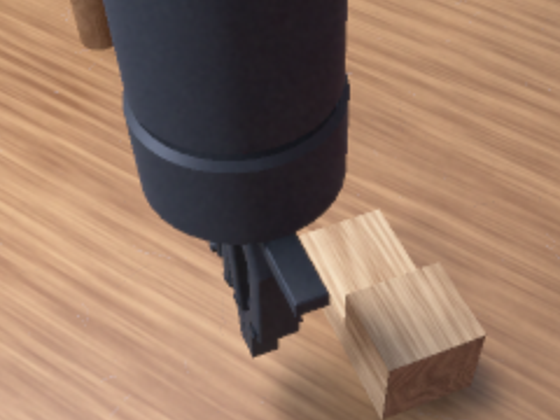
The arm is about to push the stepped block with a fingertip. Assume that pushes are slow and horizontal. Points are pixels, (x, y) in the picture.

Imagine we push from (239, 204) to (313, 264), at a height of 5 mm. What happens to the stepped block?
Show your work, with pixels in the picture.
In the picture, it goes mostly right.
The center of mass is at (391, 316). Projected to the push's height, it's at (389, 329).
The push's line passes through the center of mass.
Pushing right, through the center of mass, slides it with almost no turn.
Answer: It slides along with almost no turn.
